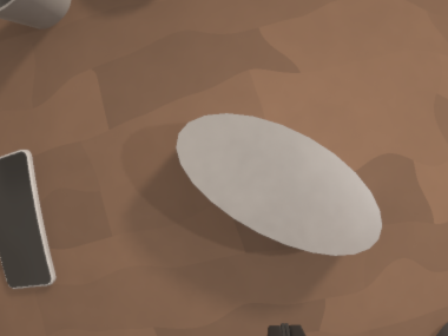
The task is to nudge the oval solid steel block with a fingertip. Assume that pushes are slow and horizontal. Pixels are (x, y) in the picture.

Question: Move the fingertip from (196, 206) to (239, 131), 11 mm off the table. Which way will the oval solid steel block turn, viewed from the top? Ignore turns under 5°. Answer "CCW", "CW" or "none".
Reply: CW
